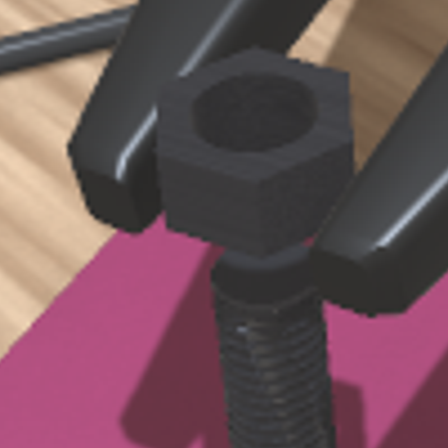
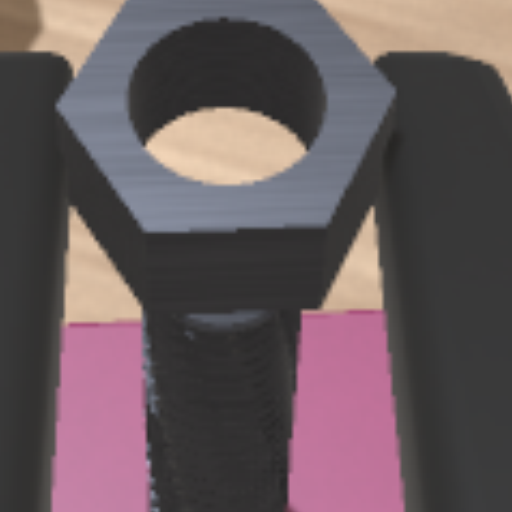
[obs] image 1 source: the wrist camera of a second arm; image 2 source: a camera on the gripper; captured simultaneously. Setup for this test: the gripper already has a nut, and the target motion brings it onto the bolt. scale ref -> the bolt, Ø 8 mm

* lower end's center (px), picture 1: (262,191)
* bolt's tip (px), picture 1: (265,269)
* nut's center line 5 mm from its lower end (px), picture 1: (256,133)
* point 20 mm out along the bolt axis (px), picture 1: (242,36)
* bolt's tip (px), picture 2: (222,254)
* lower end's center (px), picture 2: (225,187)
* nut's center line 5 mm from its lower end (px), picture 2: (226,122)
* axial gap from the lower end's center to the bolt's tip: 7 mm
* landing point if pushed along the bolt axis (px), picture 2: (223,266)
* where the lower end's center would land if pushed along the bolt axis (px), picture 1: (269,263)

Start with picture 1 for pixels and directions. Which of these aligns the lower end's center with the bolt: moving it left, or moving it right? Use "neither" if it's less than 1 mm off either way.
neither

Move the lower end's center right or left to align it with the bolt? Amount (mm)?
0 mm

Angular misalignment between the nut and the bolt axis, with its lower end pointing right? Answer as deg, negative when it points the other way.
0

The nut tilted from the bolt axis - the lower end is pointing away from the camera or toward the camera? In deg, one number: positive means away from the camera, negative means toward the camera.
0
